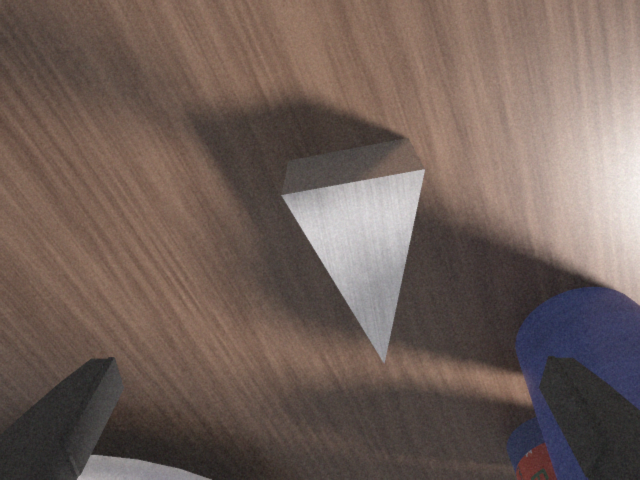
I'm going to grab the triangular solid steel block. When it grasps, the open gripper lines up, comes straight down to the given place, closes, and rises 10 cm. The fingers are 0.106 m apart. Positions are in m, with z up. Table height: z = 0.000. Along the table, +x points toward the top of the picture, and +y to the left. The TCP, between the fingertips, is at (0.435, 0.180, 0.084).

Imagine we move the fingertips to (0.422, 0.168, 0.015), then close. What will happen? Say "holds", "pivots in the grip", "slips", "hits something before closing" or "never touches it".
holds
